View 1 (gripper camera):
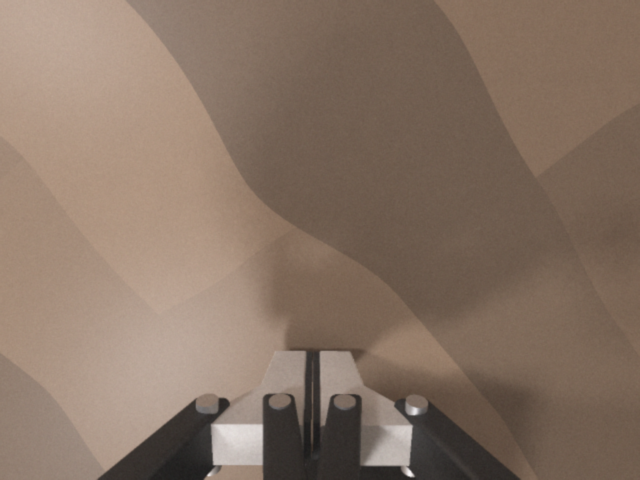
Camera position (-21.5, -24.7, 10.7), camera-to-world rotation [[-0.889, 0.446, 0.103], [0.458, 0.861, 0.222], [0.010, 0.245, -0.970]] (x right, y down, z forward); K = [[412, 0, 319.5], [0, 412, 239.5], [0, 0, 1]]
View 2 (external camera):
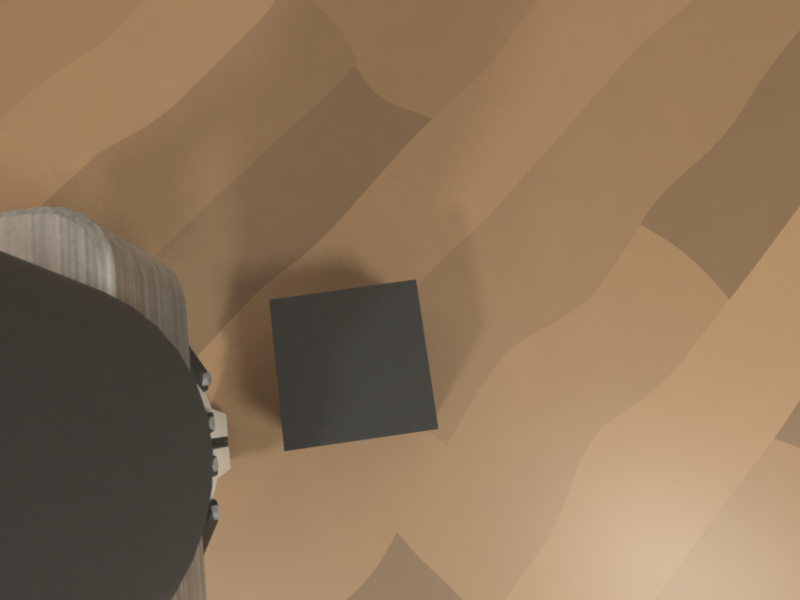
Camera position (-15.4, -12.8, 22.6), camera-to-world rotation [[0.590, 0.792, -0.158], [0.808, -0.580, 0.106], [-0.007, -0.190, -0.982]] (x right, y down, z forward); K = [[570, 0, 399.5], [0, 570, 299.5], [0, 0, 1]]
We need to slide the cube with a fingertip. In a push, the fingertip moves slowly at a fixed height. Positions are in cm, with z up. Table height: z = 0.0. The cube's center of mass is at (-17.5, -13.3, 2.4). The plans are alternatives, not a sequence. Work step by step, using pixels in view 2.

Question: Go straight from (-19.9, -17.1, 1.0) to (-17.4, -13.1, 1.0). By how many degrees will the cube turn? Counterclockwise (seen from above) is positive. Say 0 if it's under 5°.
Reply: Center of mass: (358, 368)
Path: (242, 379) to (365, 370)
The line of the push goes through the center of mass.
That leaves almost no lever to turn it.
Answer: 0

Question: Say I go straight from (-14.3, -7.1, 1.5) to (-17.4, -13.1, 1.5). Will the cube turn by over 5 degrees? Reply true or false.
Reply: Center of mass: (358, 368)
Path: (543, 342) to (364, 368)
The line of the push goes through the center of mass.
That leaves almost no lever to turn it.
Answer: false

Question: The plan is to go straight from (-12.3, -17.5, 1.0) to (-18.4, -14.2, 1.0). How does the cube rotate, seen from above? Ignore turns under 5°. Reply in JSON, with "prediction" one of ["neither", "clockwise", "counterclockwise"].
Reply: Center of mass: (358, 368)
Path: (347, 561) to (326, 367)
Looking along the push, its line passes 1.3 cm left of the center of mass.
Pushing on the left turns it clockwise.
Answer: {"prediction": "clockwise"}

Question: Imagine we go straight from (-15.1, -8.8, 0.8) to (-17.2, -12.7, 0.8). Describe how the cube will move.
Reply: Center of mass: (358, 368)
Path: (492, 353) to (378, 369)
The line of the push goes through the center of mass.
That leaves almost no lever to turn it.
Answer: It slides along with almost no turn.

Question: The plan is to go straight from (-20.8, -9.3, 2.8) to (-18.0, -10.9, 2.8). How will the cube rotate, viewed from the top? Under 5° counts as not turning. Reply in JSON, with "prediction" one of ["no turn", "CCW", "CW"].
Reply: Center of mass: (358, 368)
Path: (392, 228) to (403, 316)
Looking along the push, its line passes 1.8 cm left of the center of mass.
Pushing on the left turns it clockwise.
Answer: {"prediction": "CW"}
